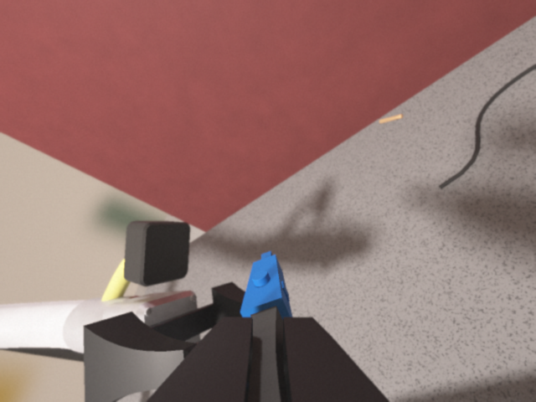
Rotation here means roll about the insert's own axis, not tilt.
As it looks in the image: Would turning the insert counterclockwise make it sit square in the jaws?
No
